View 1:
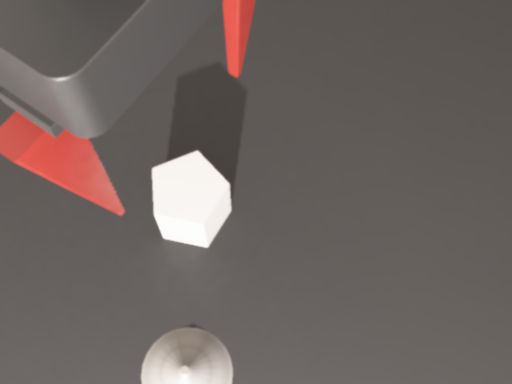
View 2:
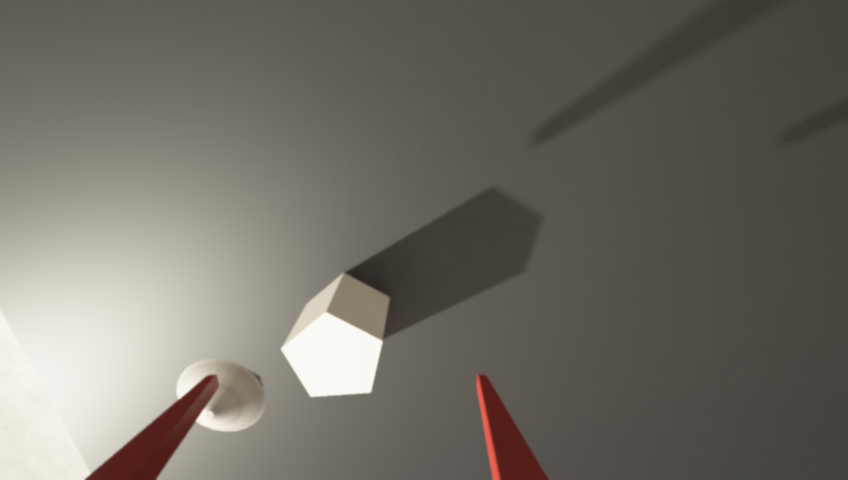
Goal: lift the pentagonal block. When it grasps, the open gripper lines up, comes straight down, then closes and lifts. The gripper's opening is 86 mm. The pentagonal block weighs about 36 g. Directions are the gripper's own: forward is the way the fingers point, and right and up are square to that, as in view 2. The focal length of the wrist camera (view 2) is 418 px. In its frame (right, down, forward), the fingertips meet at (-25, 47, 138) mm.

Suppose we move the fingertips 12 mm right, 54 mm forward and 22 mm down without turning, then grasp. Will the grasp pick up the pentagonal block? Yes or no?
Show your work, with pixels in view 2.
Open fingertips: (305, 344) and (487, 344)
Their height above the table: 9 mm
Way in: clear.
The fingers overlap it by 29 mm from their tips.
They meet a corner or a slope.
That's too steep for friction to hold.
Answer: No

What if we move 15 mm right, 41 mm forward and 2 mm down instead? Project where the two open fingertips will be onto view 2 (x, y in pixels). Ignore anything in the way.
(299, 322) and (501, 322)

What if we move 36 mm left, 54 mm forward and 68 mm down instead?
(219, 422) and (388, 422)

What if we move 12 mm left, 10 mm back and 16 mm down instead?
(174, 442) and (441, 442)

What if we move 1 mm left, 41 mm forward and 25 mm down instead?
(267, 367) and (461, 367)
